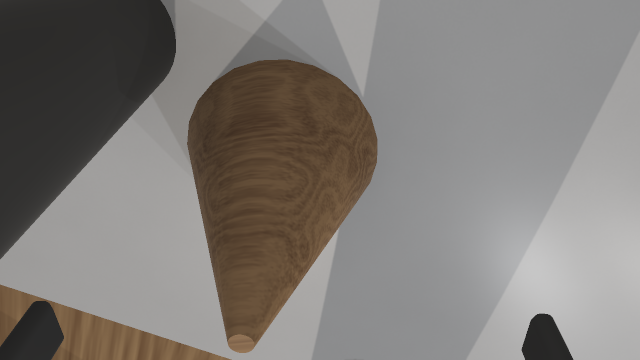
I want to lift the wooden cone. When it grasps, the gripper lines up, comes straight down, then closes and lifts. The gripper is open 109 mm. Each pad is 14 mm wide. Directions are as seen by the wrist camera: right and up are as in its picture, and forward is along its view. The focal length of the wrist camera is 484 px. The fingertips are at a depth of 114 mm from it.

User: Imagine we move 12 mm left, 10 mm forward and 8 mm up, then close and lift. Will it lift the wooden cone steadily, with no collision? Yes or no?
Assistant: Yes
